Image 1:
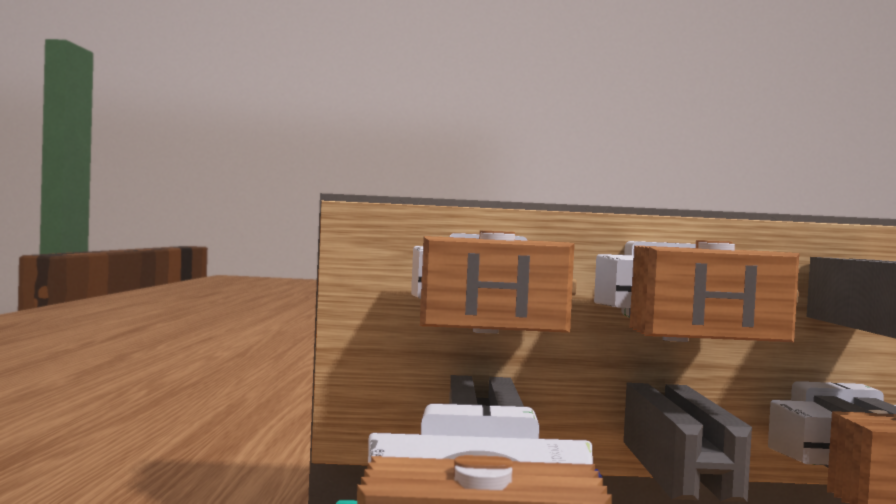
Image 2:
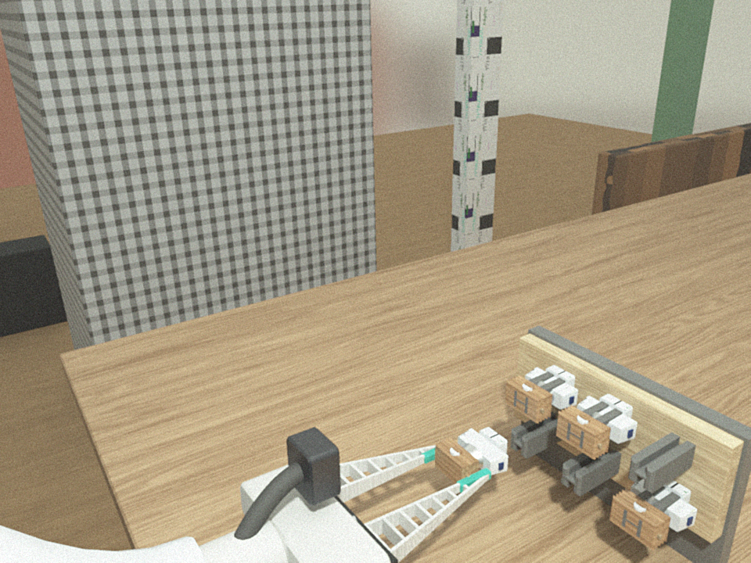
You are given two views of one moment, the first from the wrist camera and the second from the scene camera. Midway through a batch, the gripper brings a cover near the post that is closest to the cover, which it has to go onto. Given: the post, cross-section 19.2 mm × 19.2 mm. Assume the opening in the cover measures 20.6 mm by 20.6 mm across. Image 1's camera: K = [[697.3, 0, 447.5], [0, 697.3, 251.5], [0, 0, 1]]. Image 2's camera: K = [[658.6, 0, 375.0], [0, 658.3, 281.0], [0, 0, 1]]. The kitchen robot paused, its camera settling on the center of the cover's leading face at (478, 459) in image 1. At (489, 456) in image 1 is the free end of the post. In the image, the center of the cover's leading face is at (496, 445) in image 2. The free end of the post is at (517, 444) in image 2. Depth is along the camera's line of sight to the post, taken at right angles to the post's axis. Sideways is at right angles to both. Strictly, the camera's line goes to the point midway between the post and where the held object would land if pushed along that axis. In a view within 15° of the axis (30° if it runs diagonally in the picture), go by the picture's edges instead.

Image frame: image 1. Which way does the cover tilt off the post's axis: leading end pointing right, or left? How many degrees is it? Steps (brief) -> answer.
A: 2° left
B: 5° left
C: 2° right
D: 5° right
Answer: Leading end at (478, 459)
20 mm back along its center line: (479, 493)
If it were straight, that would be at (483, 495)
The difference has a component of 3.9 px left
At about 5.28 px/mm, that's 3.9 / 5.28 = 0.7 mm
Its tail end leans asin(0.7 / 20) = 2° that way, so its leading end points right
Answer: C
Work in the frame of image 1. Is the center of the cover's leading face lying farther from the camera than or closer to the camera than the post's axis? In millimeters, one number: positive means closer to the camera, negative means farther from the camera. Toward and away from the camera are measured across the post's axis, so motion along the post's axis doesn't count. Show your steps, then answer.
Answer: Image 1: leading end at (478, 459), post at (489, 456)
Image 2: leading end at (496, 445), post at (517, 444)
Let g be the gap along the axis, d the offset away from image 1's camera, and s the offset to the right in image 1
s ≈ -2.7 mm
In image 1 it looks 0.2 mm out along the axis: 0.32 g + 0.95 d + 0.02 s = 0.2
In image 2 it looks 15.4 mm out along the axis: 0.8 g + 0.34 d - 0.49 s = 15.4
Solving: g = 20.4 mm, d = -6.6 mm
Answer: 6.6
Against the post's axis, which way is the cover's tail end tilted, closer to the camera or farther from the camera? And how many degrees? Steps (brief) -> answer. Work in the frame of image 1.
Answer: If it were straight, the cover would be seen about 19° from end-on
It's seen about 18° from end-on
Its tail end leans 19 - 18 = 1° closer to the camera, so its leading end points farther from the camera
Answer: 1° closer
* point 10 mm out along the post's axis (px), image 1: (492, 470)
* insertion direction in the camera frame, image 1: [-0.01, -0.03, 1.00]
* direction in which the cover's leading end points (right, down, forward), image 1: [0.03, -0.02, 1.00]
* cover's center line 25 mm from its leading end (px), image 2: (473, 455)
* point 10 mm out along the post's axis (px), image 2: (508, 449)
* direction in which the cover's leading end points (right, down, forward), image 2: [0.85, -0.21, 0.48]
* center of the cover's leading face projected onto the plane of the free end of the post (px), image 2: (514, 436)
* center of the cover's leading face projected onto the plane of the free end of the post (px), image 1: (474, 432)
